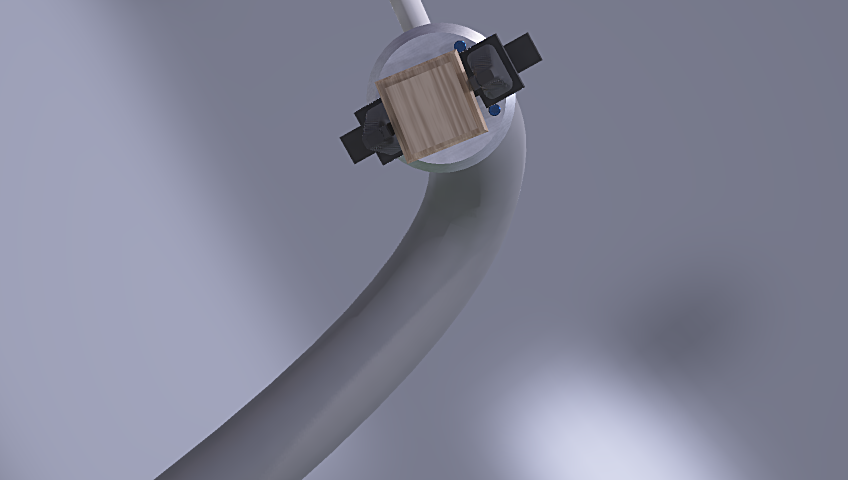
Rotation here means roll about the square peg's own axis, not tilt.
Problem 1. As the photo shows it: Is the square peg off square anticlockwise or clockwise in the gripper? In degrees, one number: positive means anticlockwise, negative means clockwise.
-7

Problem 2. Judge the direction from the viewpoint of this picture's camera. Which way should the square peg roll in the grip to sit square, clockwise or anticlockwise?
Anticlockwise
